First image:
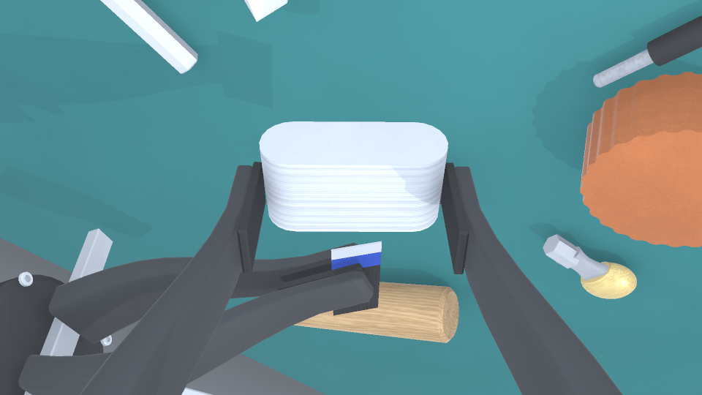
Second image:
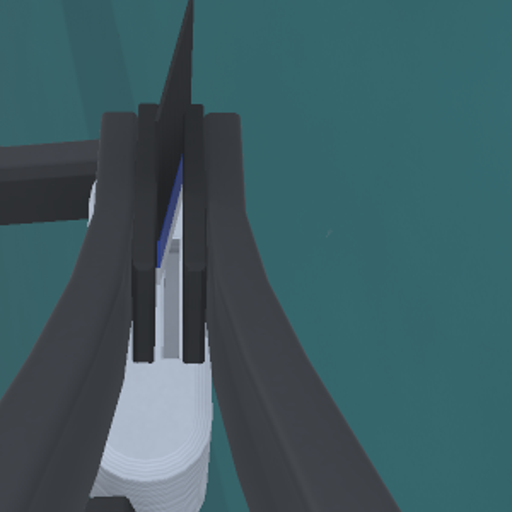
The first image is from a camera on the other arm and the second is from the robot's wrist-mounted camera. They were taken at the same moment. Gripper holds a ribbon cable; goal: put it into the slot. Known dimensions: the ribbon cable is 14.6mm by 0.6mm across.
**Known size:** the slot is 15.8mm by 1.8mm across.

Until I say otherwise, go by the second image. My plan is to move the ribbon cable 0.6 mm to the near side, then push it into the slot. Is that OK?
No. Roll the ribbon cable 12° counterclockwise, as seen from its tail end. Then make that move, and slide it straight in.
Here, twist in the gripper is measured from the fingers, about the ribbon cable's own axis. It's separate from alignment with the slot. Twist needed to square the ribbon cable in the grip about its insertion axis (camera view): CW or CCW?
CCW
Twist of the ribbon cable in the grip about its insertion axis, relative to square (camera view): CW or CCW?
CW
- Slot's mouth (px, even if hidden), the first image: (354, 206)
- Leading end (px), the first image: (356, 246)
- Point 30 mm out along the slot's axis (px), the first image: (354, 275)
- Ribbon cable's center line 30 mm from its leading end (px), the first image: (355, 306)
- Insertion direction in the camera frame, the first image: [0.00, -0.70, -0.72]
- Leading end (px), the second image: (172, 226)
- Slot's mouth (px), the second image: (171, 296)
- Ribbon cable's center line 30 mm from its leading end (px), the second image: (174, 71)
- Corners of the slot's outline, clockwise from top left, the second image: (164, 237), (179, 238), (179, 357), (163, 357)
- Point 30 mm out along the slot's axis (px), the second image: (173, 167)
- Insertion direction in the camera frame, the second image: [-0.02, 0.50, 0.86]
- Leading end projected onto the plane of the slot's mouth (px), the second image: (171, 291)
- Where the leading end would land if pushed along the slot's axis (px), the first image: (357, 206)
